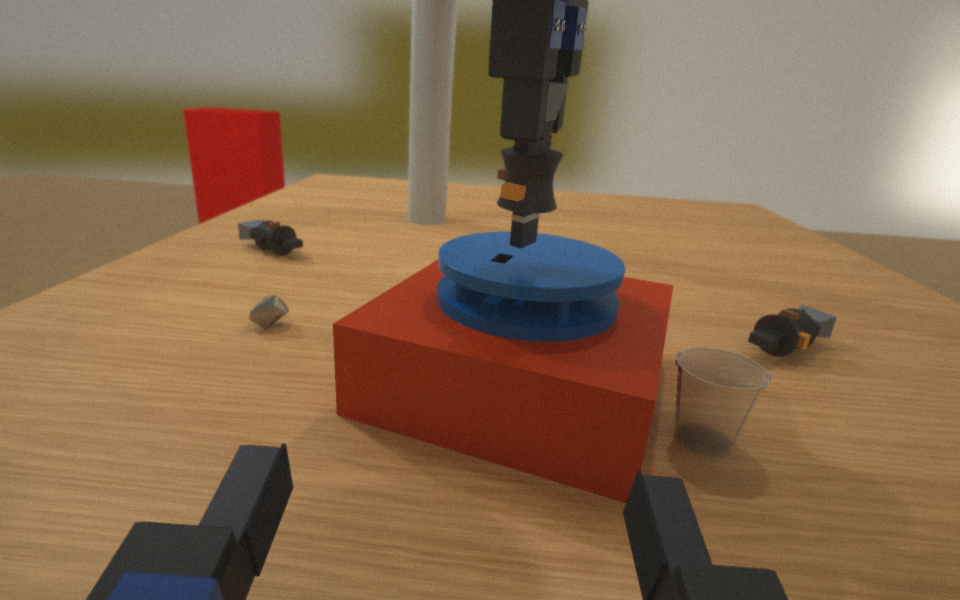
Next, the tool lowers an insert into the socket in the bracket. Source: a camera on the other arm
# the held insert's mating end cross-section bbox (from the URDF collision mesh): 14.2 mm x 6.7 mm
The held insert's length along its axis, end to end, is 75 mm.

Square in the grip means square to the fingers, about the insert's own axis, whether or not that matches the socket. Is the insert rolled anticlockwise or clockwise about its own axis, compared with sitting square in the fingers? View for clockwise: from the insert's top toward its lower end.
Clockwise
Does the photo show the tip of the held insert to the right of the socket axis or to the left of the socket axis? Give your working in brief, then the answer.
Lower end at (523,243), socket at (502,258)
Gap along the axis ≈ 10.0 mm
Pushed straight in, it lands at (521,263)
Its miss has a component of 19.5 px to the right
Scale that way ≈ 1.96 px/mm
Offset = 19.5 / 1.96 = 9.9 mm
Answer: Right
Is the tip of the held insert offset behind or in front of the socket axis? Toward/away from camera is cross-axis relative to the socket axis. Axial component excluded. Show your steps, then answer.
Lower end at (523,243), socket at (502,258)
Gap along the axis ≈ 10.0 mm
Pushed straight in, it lands at (521,263)
Its miss has a component of 3.1 px toward the viewer
Scale that way ≈ 0.59 px/mm
Offset = 3.1 / 0.59 = 5.3 mm
Answer: In front
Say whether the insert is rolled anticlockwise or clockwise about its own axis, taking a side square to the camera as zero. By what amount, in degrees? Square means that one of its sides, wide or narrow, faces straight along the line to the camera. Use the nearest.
Clockwise, 30 deg
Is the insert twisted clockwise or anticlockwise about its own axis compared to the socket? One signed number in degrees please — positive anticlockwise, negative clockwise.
-15
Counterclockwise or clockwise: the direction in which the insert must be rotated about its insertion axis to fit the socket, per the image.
counterclockwise
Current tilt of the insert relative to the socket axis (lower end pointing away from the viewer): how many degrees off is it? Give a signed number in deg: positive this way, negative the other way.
4
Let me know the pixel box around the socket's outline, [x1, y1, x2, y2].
[489, 253, 514, 263]
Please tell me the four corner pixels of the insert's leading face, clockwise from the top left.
(510,245), (524,239), (535,242), (521,248)
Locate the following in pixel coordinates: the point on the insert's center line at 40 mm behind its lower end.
(531,162)
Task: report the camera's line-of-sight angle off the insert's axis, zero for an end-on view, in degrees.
71 deg
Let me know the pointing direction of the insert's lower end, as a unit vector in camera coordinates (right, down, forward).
[-0.05, 0.90, 0.44]
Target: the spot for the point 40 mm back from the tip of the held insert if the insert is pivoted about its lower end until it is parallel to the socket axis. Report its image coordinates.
(530,161)
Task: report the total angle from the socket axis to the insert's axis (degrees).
4 deg
